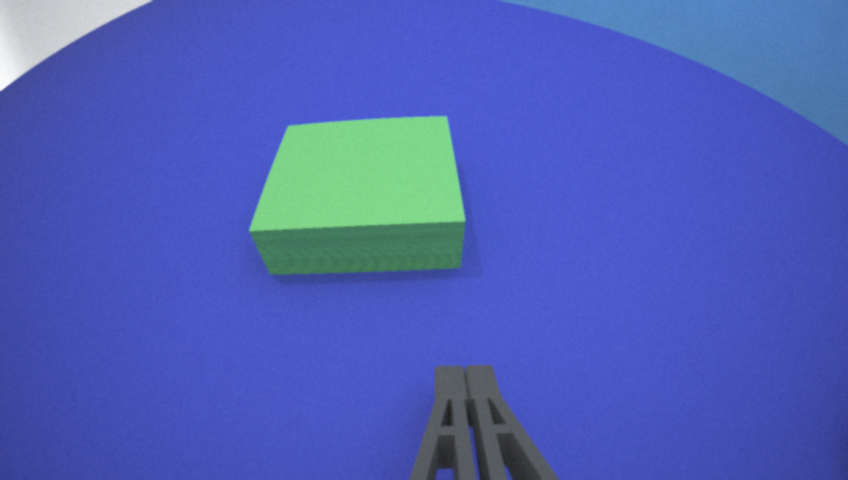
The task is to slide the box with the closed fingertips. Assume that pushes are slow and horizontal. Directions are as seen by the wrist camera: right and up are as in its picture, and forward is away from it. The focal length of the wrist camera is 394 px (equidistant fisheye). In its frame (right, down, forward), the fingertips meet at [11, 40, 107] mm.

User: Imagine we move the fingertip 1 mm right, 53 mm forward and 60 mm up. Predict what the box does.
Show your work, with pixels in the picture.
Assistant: The push goes from [463, 379] to [453, 191].
In the picture, it goes mostly up.
The center of mass is at [363, 187]. Projected to the push's height, it's at [364, 192].
The push's line passes right of the center of mass.
Pushing up, right of the center of mass, turns it counterclockwise.
Answer: It slides, and turns counterclockwise by about 30° (seen from above).
